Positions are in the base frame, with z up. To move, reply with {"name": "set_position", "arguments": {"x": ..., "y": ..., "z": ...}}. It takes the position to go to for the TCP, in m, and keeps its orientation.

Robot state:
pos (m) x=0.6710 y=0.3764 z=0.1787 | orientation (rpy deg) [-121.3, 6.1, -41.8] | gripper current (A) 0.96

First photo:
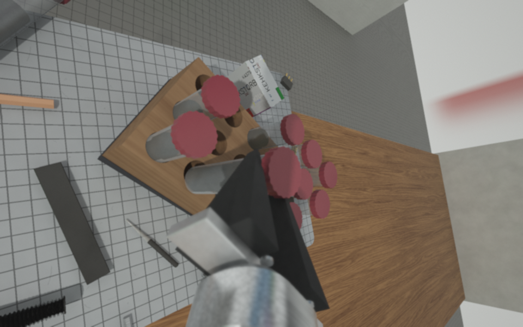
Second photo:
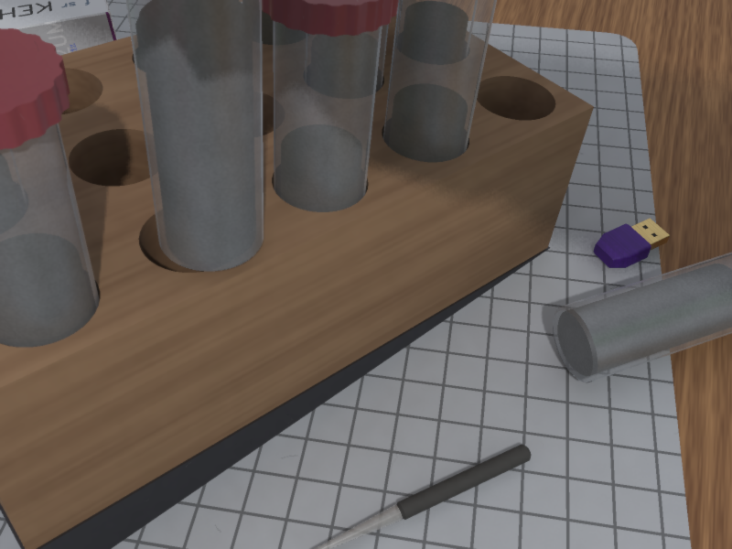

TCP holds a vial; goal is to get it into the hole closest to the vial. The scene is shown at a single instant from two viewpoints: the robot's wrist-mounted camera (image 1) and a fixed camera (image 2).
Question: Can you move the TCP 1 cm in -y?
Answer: {"name": "set_position", "arguments": {"x": 0.6710, "y": 0.3664, "z": 0.1787}}
